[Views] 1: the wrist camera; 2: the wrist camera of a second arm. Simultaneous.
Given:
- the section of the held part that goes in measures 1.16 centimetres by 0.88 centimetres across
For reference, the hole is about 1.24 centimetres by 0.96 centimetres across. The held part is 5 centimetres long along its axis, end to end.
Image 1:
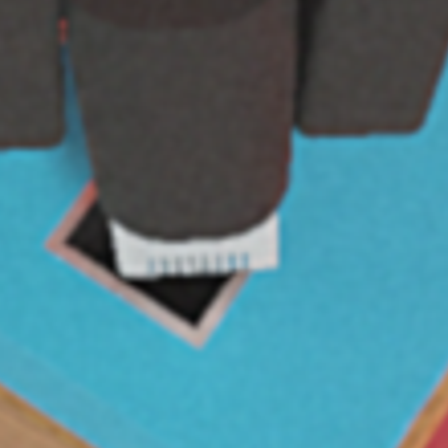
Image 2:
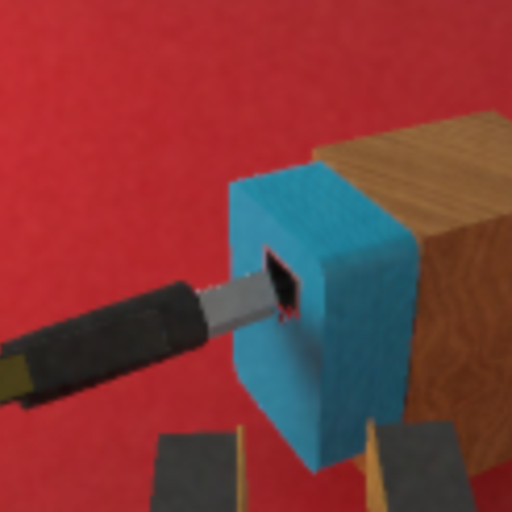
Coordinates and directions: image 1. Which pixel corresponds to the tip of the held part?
(197, 231)

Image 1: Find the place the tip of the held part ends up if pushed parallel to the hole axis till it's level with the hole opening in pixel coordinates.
(196, 243)

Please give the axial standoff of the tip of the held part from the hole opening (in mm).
3

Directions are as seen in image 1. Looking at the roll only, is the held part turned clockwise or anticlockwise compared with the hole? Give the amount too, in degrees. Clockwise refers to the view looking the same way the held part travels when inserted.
37° anticlockwise

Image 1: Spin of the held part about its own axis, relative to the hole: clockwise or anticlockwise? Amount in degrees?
37° anticlockwise

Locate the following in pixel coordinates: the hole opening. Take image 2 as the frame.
(282, 281)

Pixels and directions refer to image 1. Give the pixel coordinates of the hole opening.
(155, 248)

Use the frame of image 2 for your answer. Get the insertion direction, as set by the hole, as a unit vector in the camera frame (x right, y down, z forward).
[0.89, -0.28, 0.35]

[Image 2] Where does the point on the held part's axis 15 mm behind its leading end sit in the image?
(191, 313)

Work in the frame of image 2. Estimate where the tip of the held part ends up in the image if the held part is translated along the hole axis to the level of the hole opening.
(276, 284)

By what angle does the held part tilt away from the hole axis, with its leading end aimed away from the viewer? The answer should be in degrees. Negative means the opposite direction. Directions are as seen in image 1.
-2

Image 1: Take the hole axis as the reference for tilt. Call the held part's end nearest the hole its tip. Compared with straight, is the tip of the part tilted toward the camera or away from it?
The tip is tilted 2° toward the camera.

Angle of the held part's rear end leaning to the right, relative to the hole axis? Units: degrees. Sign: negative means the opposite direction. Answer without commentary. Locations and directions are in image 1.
-3

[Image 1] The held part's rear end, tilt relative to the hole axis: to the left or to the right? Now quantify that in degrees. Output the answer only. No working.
3° left

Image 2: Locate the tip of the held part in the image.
(261, 289)
